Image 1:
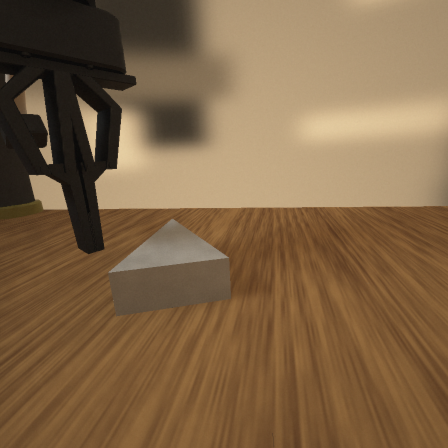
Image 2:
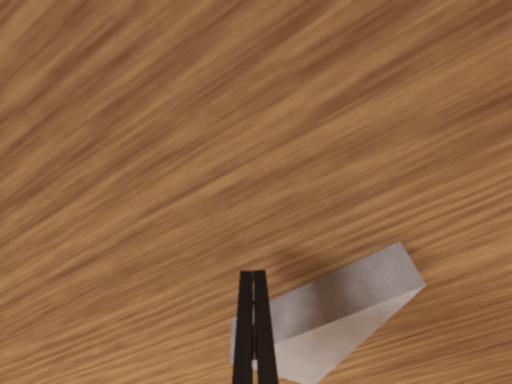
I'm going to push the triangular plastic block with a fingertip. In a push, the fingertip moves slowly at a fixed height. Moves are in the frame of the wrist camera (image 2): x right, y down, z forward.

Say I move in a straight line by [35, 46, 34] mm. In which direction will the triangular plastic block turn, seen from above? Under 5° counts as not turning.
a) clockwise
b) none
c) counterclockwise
b

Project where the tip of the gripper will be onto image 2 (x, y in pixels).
[312, 342]

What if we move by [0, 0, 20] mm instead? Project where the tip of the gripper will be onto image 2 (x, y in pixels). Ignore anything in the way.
[253, 272]
